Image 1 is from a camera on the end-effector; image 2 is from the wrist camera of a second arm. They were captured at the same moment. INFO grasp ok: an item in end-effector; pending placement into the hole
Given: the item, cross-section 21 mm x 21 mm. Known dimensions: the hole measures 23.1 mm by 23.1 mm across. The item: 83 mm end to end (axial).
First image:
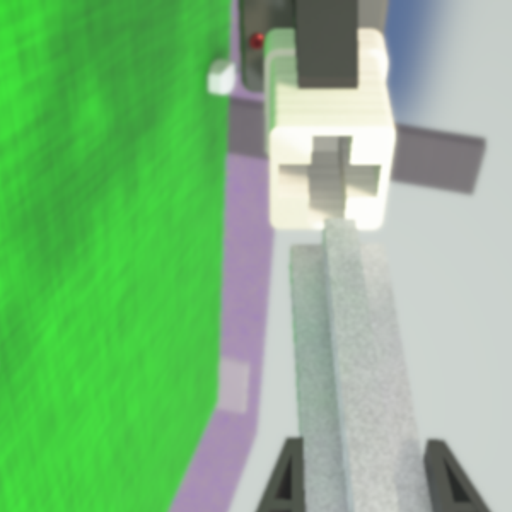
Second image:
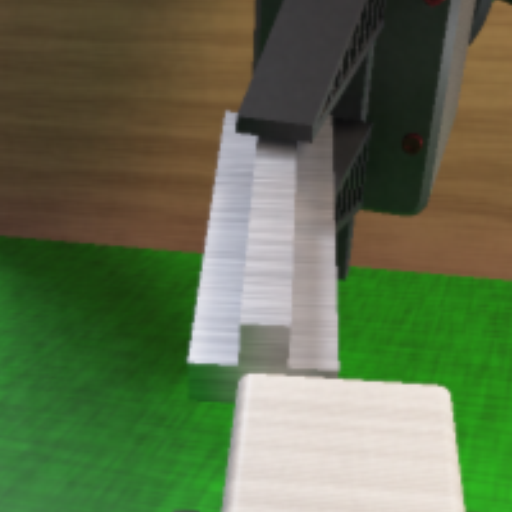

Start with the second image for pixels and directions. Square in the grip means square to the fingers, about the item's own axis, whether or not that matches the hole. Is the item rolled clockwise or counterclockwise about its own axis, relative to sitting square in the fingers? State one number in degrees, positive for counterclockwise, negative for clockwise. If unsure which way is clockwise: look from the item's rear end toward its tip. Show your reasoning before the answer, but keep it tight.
Across its tip, its midline runs from (188, 381) to (336, 389)
Square in the fingers, that would run from (188, 381) to (336, 389)
So it's rolled about 0°
Answer: 0

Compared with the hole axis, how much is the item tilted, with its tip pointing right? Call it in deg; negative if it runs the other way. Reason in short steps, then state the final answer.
Tip at (261, 385)
50 mm back along its center line: (272, 210)
If it were straight, that would be at (278, 217)
The difference has a component of 6.6 px left
At about 5.64 px/mm, that's 6.6 / 5.64 = 1.2 mm
Its rear end leans asin(1.2 / 50) = 1° that way, so its tip points right
Answer: 1

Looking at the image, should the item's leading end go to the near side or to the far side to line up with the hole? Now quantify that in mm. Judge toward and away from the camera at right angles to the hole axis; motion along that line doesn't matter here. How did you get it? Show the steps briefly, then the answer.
The second image: tip at (261, 385), hole at (335, 459)
The first image: tip at (336, 255), hole at (329, 181)
Let g be the gap along the axis, d the offset away from the second image's camera, and s the offset to the right in the second image
s ≈ -10.5 mm
In the second image it looks 10.4 mm out along the axis: 0.65 g - 0.76 d - 0.04 s = 10.4
In the first image it looks 0.1 mm across the axis (right is positive): -0.99 d + 0.16 s = 0.1
Solving: g = 13.3 mm, d = -1.8 mm
Answer: 1.8 mm to the far side

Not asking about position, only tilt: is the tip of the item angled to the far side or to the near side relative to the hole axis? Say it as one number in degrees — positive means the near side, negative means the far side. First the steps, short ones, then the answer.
Tip at (261, 385)
50 mm back along its center line: (272, 210)
If it were straight, that would be at (278, 217)
The difference has a component of 6.4 px to the near side
At about 5.12 px/mm, that's 6.4 / 5.12 = 1.2 mm
Its rear end leans asin(1.2 / 50) = 1° that way, so its tip points to the far side
Answer: -1

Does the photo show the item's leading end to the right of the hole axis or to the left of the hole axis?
left

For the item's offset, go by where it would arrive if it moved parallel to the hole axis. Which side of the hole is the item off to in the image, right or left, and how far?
Left, 10.5 mm
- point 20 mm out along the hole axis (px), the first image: (334, 238)
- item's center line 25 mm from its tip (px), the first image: (345, 338)
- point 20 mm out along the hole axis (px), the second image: (336, 371)
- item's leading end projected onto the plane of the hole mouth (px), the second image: (255, 444)
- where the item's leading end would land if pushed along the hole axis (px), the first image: (333, 219)

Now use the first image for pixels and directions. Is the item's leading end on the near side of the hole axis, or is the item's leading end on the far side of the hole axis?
far side
